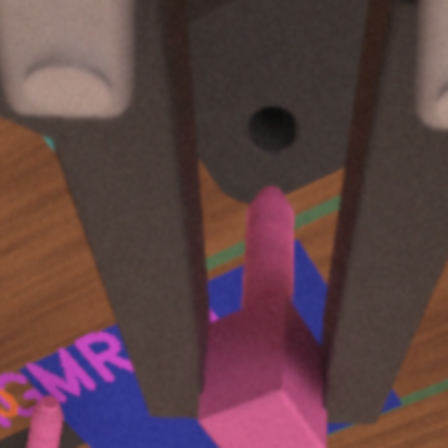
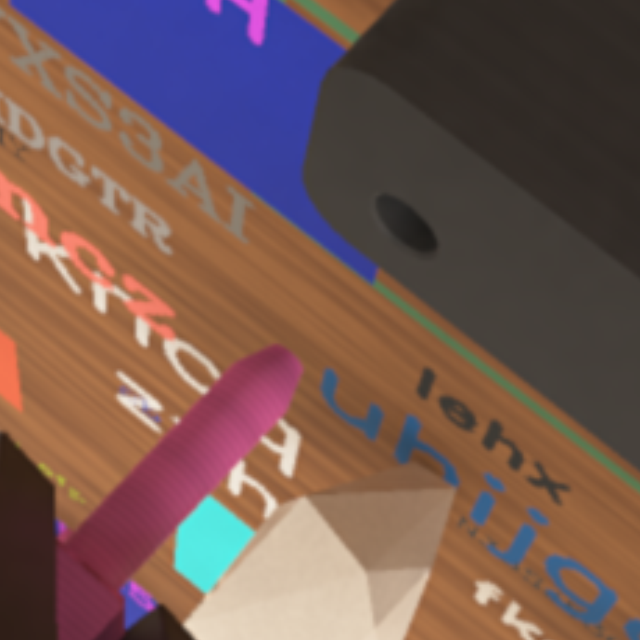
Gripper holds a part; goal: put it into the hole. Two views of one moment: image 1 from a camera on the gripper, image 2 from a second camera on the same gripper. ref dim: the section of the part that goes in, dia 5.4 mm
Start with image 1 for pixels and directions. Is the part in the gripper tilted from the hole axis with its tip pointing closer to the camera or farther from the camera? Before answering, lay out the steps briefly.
If it were straight, the part would be seen about 34° from end-on
It's seen about 36° from end-on
Its tail end leans 36 - 34 = 2° farther from the camera, so its tip points closer to the camera
Answer: Closer

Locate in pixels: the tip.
(270, 197)

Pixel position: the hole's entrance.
(272, 130)

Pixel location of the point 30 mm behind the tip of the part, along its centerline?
(264, 386)

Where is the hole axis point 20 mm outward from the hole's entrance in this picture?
(269, 232)

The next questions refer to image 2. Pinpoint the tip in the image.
(287, 357)

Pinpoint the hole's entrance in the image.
(403, 226)

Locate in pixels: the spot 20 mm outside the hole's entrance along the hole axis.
(235, 409)

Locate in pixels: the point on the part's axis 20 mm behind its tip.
(107, 549)

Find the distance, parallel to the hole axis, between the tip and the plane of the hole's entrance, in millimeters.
14.4 mm

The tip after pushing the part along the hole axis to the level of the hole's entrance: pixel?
(407, 226)

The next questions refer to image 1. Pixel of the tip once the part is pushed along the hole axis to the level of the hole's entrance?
(272, 126)
